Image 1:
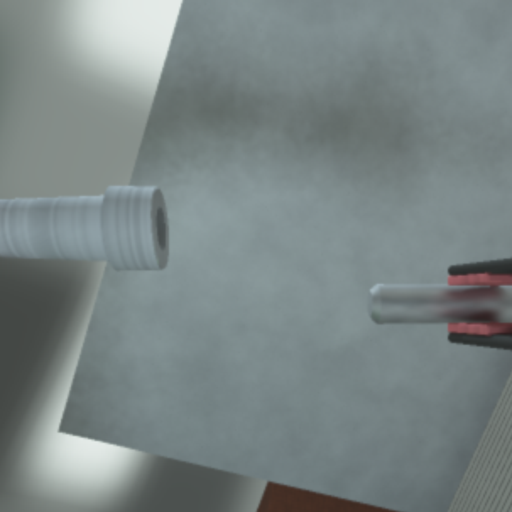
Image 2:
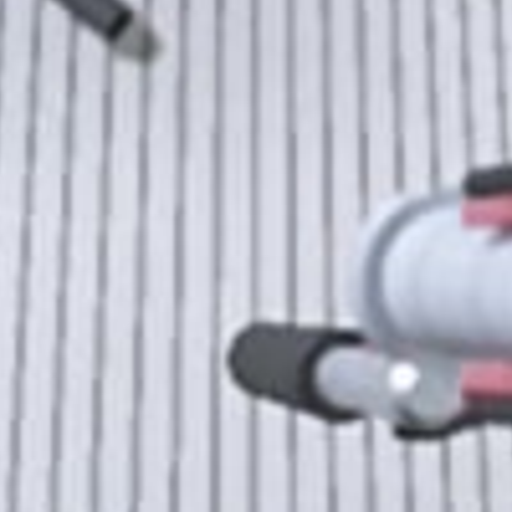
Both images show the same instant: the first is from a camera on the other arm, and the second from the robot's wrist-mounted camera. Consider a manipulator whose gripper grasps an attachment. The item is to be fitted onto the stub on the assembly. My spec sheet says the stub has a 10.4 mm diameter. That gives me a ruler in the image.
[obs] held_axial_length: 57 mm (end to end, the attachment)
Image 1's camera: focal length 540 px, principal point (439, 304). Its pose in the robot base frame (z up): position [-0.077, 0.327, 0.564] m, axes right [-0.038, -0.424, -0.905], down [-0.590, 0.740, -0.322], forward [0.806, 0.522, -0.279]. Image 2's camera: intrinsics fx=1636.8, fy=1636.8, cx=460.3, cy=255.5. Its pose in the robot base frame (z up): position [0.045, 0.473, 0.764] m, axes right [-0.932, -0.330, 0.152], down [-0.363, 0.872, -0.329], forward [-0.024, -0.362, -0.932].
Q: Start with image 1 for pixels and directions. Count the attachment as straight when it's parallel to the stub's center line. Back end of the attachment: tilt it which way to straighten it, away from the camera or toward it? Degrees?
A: Toward the camera, 2°
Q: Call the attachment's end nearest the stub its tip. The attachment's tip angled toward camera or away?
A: toward
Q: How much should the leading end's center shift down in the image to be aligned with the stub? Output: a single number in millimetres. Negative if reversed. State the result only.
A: 17.8
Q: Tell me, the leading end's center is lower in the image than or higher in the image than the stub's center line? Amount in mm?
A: Higher, 17.8 mm
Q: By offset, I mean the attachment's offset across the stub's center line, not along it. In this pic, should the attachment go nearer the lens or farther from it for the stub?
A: Nearer
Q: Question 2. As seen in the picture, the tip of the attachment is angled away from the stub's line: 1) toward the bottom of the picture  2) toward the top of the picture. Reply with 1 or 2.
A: 2
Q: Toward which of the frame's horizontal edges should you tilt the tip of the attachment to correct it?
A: Toward the bottom edge
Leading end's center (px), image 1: (161, 228)
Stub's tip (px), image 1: (369, 304)
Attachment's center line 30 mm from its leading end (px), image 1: (15, 228)
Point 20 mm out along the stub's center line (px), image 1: (290, 304)
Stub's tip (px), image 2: (428, 394)
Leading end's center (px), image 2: (433, 279)
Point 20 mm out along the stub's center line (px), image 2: (468, 402)
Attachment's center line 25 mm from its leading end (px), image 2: (495, 288)
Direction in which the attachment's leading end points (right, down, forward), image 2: [-0.25, -0.02, 0.97]
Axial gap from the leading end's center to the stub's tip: 49.8 mm
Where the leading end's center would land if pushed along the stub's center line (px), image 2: (340, 284)
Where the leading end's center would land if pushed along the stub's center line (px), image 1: (363, 237)
